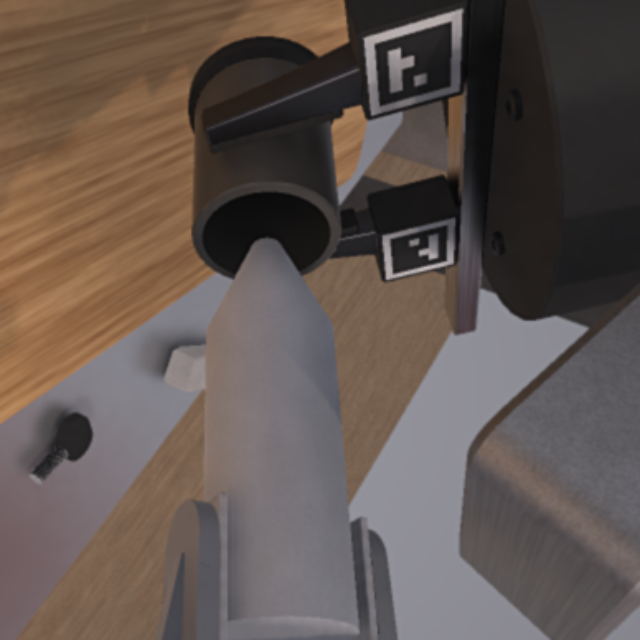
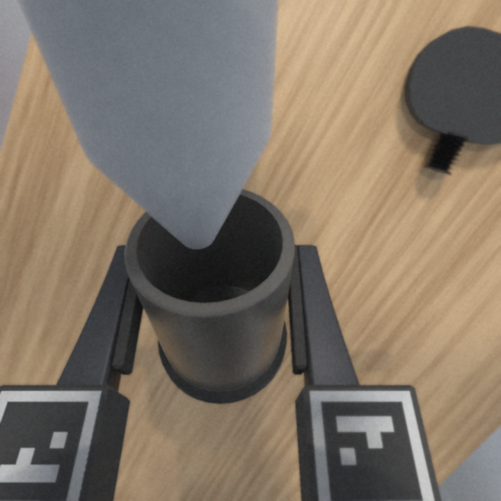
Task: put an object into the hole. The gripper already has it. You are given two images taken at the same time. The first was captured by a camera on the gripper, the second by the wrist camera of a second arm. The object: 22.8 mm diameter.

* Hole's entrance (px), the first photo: (266, 238)
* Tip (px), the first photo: (266, 248)
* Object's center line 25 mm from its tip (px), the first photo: (270, 357)
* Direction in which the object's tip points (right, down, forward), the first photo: [0.00, -0.88, 0.48]
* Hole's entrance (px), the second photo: (210, 239)
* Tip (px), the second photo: (198, 236)
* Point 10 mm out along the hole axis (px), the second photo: (204, 195)
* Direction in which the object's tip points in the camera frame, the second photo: [0.00, 0.63, 0.78]
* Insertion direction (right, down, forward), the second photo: [0.00, 0.63, 0.78]
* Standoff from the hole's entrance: 0.6 mm
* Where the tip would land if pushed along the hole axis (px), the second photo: (198, 238)
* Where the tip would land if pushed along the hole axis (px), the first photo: (266, 245)

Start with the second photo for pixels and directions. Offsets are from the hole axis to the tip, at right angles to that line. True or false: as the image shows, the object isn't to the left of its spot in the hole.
False

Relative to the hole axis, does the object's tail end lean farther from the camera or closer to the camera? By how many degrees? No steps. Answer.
0°

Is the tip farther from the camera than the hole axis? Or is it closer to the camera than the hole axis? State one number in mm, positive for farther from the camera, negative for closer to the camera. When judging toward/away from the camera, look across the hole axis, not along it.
0.7

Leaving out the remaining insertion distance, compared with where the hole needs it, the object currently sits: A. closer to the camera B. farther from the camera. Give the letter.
B

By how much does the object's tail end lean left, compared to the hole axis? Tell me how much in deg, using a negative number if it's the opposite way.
0

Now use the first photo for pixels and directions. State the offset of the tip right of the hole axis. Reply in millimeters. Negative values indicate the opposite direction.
0.0
